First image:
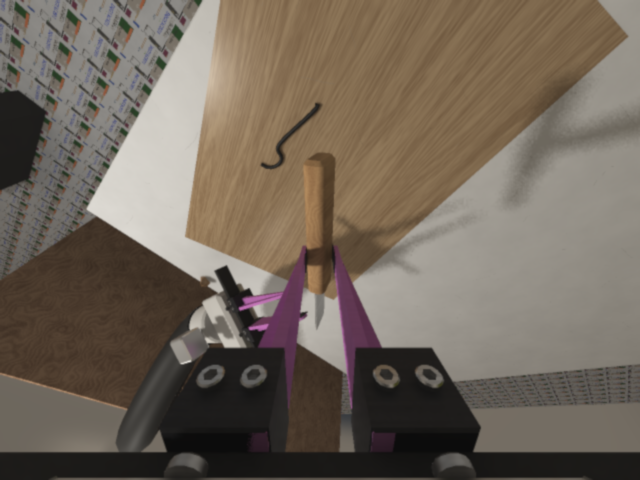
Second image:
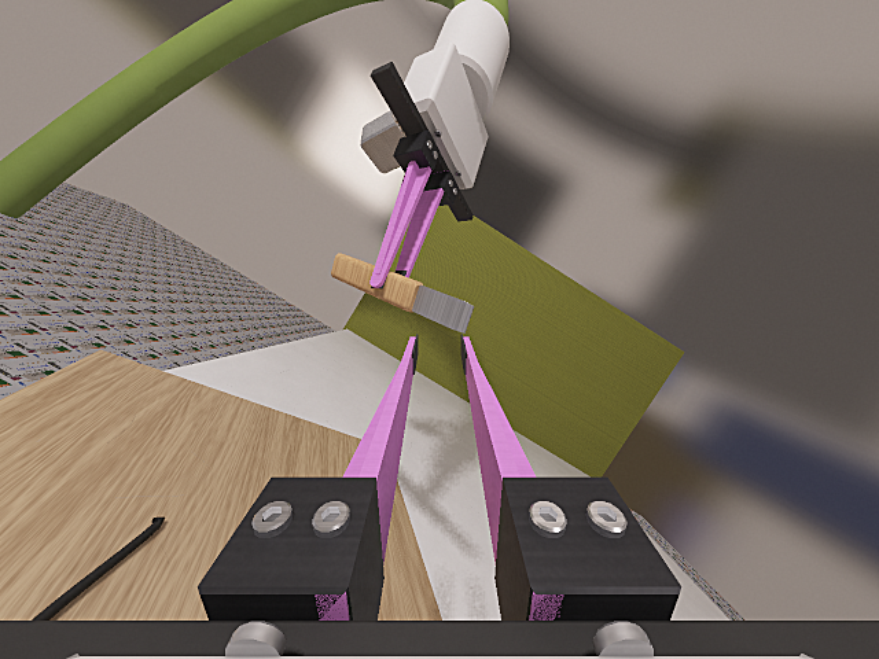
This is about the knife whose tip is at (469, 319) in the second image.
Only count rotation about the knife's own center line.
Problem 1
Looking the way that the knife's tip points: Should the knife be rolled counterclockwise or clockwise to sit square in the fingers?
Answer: counterclockwise
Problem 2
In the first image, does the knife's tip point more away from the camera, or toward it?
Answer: away
